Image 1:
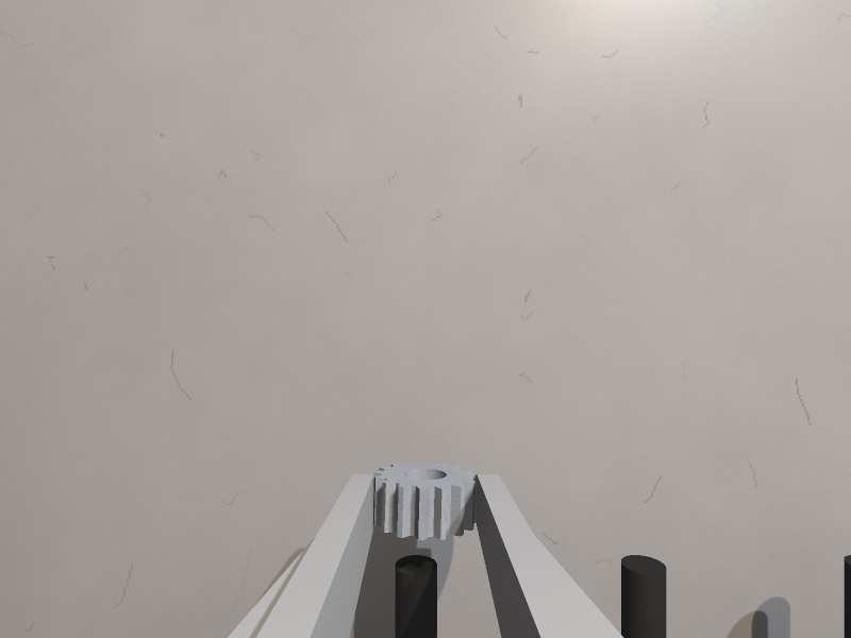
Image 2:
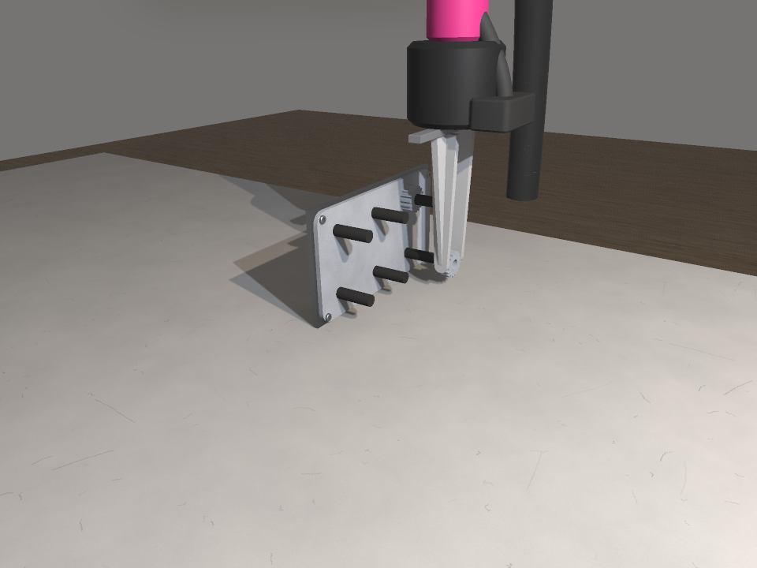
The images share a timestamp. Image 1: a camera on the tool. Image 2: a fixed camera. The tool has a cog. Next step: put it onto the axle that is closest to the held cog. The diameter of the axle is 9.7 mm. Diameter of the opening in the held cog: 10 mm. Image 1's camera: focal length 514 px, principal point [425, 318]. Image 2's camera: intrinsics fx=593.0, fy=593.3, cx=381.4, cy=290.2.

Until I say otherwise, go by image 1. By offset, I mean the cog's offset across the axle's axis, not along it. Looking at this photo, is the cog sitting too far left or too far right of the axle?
It's sitting too far right.

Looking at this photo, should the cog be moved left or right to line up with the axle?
It should be moved left.

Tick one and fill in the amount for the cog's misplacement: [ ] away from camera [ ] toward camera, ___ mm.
Away from camera, 1 mm

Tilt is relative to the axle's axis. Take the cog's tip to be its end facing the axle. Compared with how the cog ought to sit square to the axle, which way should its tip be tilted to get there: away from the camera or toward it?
Away from the camera

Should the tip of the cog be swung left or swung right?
It should be swung right.

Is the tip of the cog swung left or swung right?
It's swung left.
